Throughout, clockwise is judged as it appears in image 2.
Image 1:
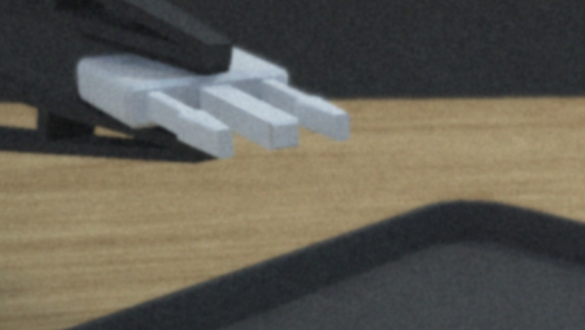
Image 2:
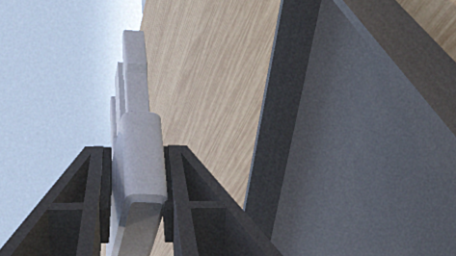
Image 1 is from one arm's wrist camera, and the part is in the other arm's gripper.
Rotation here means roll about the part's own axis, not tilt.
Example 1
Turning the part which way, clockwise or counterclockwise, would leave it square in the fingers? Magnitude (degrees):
counterclockwise, 9.0°
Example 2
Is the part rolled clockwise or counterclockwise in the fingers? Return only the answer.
clockwise
